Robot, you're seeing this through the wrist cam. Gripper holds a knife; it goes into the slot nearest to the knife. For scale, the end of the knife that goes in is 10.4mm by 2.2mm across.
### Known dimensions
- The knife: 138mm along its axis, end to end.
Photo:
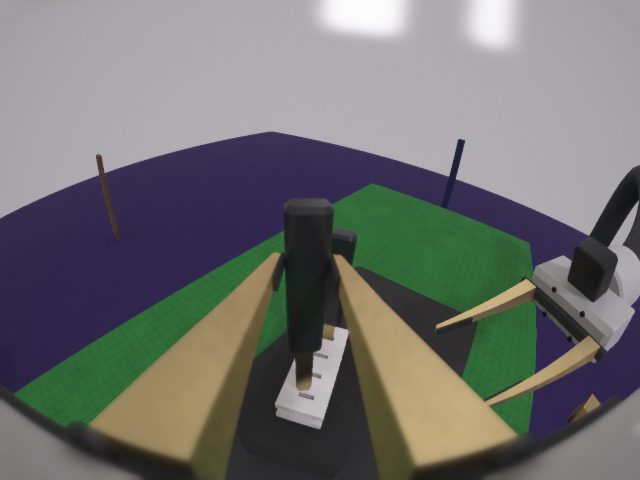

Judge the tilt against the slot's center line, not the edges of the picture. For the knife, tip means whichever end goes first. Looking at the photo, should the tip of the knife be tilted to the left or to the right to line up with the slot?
To the left.

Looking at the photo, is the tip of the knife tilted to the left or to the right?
To the right.

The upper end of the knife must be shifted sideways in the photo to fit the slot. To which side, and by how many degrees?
Right, 1.7°

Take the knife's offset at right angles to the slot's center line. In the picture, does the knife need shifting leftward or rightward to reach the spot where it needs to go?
It needs shifting rightward.

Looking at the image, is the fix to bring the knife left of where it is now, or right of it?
The fix is to bring it right.

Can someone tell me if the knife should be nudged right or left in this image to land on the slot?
It should be nudged right.

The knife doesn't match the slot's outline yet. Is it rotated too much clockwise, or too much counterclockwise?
It's rotated too much counterclockwise.

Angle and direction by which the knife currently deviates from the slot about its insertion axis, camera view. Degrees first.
23.4° counterclockwise

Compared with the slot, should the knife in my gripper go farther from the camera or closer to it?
It should go farther from the camera.
